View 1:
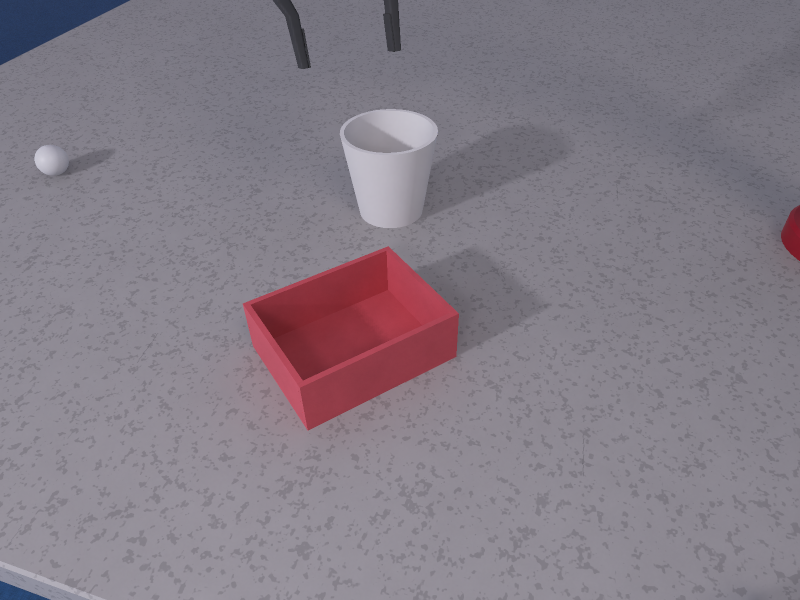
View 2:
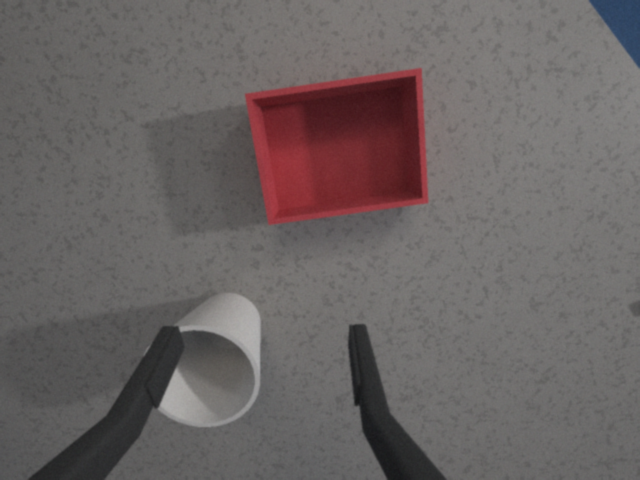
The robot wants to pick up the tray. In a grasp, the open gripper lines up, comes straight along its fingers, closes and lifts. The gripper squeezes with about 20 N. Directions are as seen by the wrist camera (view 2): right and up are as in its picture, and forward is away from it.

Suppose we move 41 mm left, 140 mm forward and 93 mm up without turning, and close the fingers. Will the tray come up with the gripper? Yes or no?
Yes

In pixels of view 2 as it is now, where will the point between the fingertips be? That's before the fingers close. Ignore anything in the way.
(240, 153)
